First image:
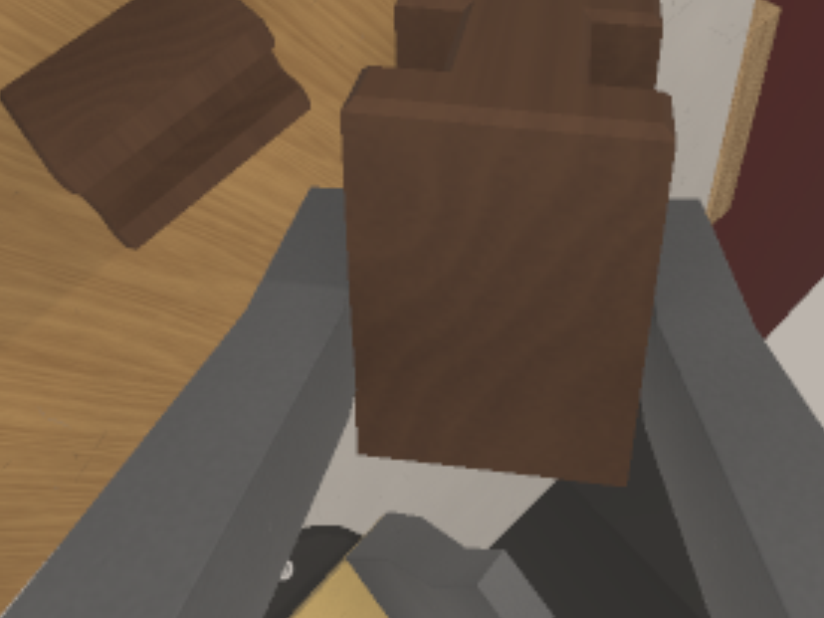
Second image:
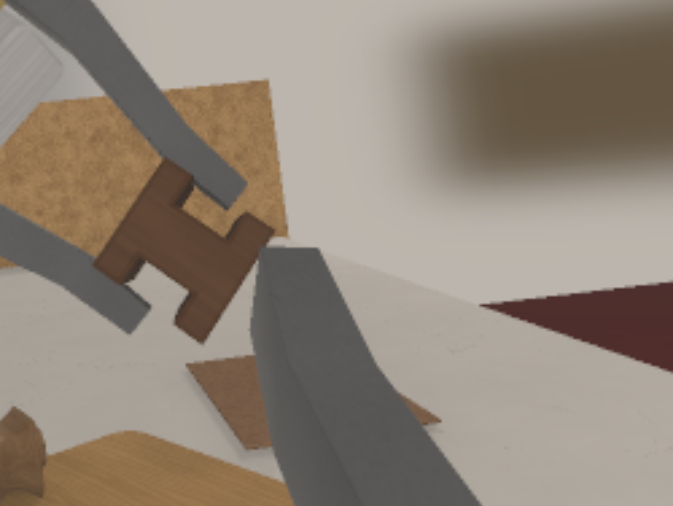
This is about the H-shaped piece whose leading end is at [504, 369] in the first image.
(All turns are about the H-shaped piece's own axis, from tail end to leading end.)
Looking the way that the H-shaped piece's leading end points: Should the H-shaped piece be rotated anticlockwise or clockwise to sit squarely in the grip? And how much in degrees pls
Anticlockwise, 5°
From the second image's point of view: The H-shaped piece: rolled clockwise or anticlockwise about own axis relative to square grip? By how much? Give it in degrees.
Anticlockwise, 5°
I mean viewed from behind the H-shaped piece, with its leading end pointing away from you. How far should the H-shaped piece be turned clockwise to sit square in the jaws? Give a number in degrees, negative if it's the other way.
-5
